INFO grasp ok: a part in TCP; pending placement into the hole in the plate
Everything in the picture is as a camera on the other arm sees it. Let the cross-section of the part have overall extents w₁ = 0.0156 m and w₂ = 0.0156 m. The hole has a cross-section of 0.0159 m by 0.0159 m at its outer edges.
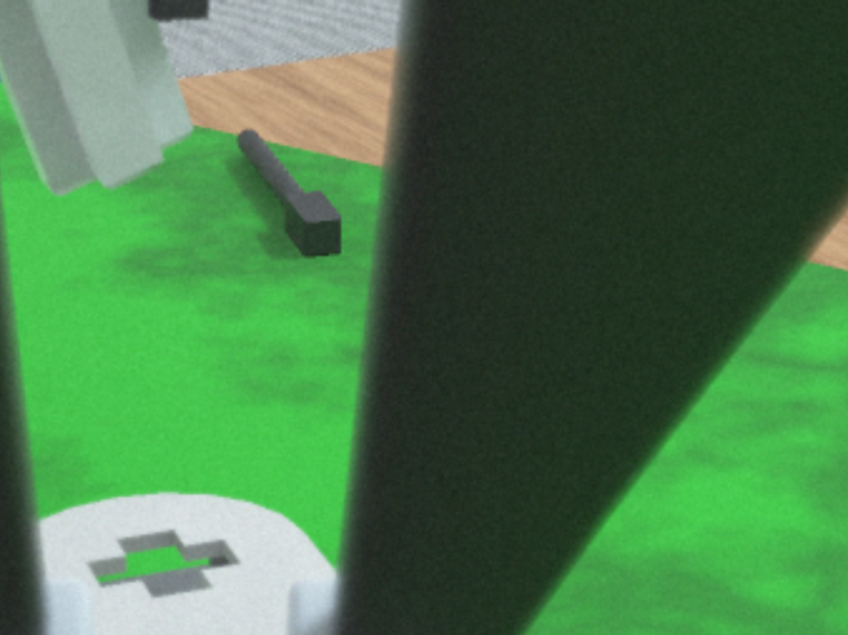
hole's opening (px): (163, 562)
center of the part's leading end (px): (118, 161)
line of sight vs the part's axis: 72°
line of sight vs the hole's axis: 65°
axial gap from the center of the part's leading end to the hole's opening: 41.1 mm
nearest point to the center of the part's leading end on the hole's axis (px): (140, 181)
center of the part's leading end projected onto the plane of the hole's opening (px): (143, 533)

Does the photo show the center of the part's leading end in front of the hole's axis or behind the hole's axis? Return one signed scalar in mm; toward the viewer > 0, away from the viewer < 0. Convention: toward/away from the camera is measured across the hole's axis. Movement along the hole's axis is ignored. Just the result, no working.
-7.9

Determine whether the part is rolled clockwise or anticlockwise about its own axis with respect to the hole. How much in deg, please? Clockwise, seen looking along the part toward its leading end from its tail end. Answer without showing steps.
1° clockwise

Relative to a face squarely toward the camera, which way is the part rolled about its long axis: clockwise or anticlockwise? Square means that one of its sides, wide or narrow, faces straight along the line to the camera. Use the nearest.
anticlockwise

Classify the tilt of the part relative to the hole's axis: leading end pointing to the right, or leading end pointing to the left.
right

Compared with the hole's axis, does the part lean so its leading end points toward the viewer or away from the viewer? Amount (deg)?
4° away
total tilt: 17°
